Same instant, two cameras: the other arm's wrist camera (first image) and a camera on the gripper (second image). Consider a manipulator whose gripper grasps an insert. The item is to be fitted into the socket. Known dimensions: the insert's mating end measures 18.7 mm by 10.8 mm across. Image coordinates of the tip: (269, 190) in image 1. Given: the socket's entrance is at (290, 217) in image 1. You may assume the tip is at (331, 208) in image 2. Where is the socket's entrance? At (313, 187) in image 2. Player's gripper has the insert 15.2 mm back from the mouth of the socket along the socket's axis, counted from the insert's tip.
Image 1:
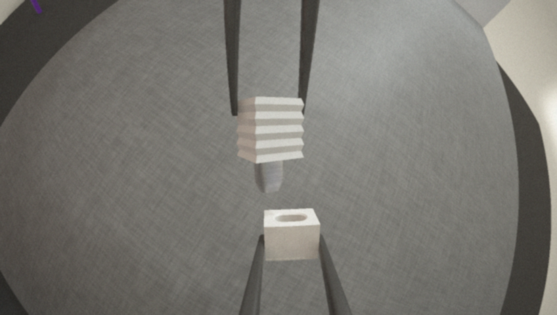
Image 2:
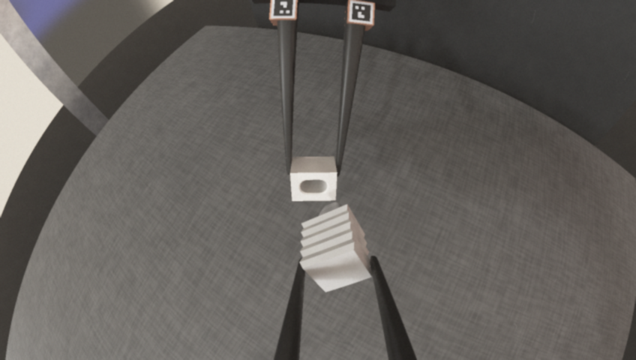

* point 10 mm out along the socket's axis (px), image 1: (290, 201)
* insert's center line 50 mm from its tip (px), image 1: (268, 104)
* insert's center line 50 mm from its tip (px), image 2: (337, 268)
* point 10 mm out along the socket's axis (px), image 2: (313, 195)
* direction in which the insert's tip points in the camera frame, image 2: [-0.03, -0.55, 0.84]
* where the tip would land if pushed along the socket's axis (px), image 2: (330, 194)
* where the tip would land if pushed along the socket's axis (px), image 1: (270, 213)

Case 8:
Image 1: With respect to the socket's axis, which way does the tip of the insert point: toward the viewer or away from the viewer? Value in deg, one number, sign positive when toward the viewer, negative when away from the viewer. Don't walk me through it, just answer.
-0.7

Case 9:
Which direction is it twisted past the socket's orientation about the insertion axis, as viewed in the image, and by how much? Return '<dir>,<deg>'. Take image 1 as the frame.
counterclockwise,28.0

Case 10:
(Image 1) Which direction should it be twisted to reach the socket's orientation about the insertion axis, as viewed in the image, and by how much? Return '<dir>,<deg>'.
clockwise,28.0

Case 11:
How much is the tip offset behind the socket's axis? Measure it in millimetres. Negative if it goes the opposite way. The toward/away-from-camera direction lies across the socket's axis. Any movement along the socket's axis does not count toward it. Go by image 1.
+5.8

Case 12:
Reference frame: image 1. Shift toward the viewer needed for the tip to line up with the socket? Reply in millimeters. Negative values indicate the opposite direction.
+5.8

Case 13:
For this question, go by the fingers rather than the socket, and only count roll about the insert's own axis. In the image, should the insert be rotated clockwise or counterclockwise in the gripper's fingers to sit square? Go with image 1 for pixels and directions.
clockwise
